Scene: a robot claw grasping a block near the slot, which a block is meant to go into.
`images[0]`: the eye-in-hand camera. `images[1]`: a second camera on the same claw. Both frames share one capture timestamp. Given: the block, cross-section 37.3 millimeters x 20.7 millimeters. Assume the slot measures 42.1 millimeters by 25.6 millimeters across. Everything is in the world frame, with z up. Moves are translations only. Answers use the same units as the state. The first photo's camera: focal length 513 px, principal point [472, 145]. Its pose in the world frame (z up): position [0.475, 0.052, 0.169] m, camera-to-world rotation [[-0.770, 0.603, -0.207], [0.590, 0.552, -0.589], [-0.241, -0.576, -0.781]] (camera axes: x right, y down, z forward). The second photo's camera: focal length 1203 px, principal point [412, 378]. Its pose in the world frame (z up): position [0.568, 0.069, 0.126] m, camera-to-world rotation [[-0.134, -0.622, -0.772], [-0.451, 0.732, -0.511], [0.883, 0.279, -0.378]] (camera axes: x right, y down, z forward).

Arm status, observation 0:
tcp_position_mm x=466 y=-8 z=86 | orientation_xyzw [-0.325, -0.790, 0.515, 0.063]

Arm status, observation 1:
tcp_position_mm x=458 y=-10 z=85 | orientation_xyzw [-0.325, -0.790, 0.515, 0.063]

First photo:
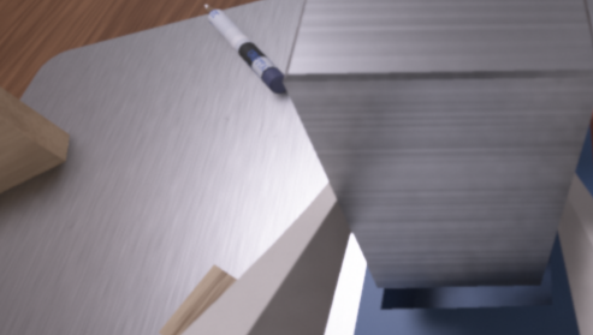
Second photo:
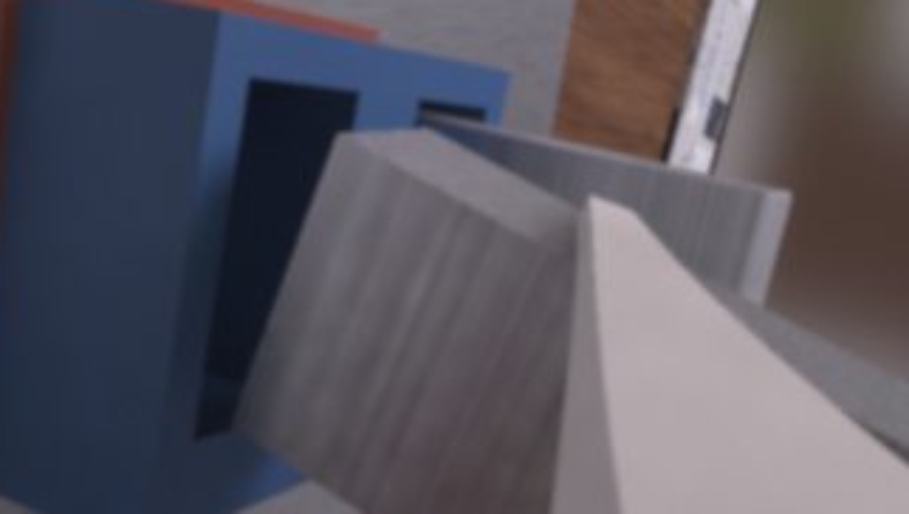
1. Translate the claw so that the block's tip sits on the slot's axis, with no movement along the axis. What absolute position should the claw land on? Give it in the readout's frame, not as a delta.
x=458 y=-10 z=85
